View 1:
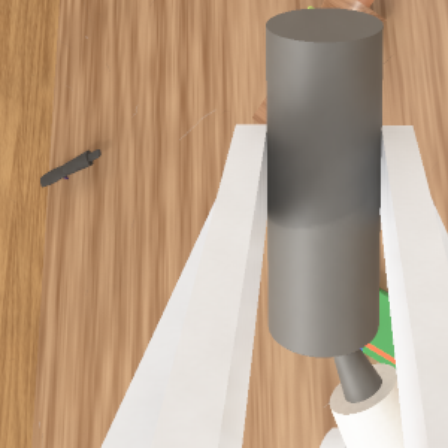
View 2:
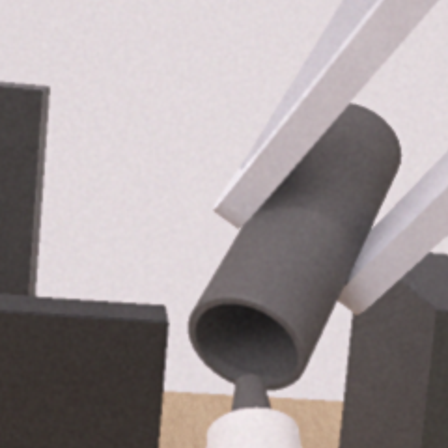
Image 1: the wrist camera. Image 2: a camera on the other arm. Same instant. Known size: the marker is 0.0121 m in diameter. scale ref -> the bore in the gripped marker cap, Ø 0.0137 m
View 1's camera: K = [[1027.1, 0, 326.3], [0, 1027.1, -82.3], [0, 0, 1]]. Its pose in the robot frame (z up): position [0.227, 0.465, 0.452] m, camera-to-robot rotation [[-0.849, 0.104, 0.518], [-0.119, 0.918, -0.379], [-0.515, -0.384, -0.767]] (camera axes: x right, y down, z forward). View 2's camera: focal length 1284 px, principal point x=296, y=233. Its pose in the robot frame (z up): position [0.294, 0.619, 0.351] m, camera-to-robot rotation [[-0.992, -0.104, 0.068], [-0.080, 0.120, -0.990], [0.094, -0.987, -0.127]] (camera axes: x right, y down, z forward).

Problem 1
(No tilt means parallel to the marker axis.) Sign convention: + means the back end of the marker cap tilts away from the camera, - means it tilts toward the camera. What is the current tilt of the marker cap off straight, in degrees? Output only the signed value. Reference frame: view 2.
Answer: +10

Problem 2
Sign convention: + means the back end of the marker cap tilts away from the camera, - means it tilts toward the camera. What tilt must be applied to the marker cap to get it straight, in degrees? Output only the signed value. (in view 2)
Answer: -10

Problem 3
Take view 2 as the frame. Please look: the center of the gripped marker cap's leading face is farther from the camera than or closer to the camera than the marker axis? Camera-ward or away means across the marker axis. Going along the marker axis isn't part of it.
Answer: closer

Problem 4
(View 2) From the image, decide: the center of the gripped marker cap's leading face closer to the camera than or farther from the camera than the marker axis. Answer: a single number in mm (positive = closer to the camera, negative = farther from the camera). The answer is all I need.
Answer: 2

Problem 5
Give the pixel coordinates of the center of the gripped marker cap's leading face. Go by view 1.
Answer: x=323, y=325

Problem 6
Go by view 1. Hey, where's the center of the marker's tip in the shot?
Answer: x=342, y=345

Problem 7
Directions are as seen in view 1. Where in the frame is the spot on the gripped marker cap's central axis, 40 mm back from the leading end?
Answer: x=324, y=61

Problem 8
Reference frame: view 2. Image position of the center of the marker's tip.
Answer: x=249, y=383

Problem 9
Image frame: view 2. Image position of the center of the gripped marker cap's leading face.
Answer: x=245, y=345

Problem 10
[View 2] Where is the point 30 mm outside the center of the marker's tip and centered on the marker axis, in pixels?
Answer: x=238, y=205

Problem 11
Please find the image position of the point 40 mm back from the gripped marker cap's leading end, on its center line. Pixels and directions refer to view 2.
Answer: x=340, y=167

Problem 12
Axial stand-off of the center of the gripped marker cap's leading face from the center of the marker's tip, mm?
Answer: 5 mm

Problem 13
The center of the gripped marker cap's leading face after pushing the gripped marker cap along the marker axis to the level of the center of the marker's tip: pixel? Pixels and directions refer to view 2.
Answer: x=247, y=375

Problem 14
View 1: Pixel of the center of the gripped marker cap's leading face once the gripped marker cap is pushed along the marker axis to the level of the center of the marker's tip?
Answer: x=336, y=352
